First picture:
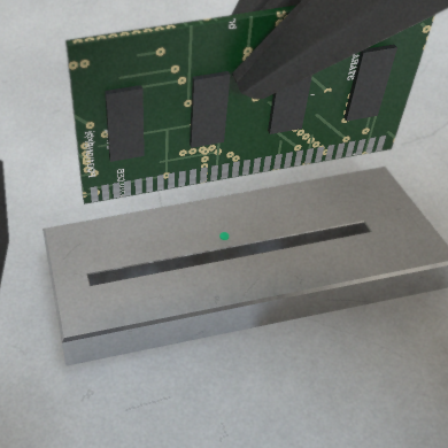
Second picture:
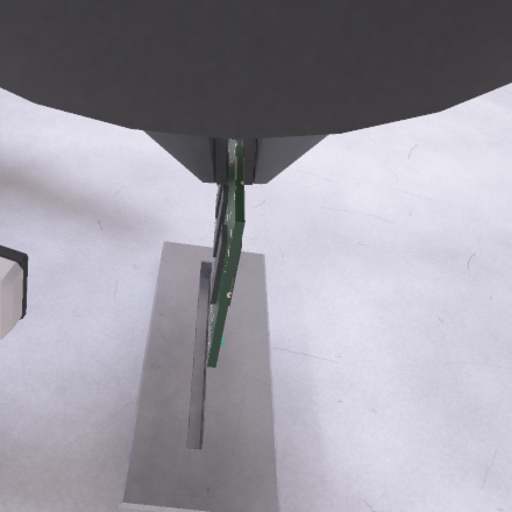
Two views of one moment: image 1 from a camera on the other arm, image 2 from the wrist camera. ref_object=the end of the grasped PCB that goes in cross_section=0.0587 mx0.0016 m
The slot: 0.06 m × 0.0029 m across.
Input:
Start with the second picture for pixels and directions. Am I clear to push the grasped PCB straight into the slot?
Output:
Yes. It's lined up and straight, so guide it straight in.
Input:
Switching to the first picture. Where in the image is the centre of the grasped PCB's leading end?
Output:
[240, 174]
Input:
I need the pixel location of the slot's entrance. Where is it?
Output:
[231, 252]
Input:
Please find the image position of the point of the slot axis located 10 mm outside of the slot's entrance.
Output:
[235, 219]
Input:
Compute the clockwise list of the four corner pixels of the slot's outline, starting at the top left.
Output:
[87, 274], [364, 221], [371, 231], [90, 285]
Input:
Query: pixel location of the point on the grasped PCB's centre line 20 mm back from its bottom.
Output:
[250, 83]
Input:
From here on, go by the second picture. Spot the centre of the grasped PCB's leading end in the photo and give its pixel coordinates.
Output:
[215, 267]
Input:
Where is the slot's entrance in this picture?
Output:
[201, 338]
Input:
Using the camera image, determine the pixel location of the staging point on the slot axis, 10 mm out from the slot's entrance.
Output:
[207, 307]
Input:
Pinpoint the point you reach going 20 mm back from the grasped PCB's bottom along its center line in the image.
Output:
[229, 191]
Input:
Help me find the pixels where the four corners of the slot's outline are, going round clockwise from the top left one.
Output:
[201, 260], [212, 262], [202, 448], [187, 447]
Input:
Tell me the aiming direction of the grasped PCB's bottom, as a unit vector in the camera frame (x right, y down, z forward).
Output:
[-0.15, 0.86, 0.50]
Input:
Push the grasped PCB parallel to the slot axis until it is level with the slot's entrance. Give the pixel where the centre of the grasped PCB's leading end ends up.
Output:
[203, 339]
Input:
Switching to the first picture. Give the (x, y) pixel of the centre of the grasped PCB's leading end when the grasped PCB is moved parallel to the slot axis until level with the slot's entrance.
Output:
[231, 251]
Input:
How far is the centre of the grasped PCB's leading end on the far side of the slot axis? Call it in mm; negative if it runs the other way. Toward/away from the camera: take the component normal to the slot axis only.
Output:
0.3
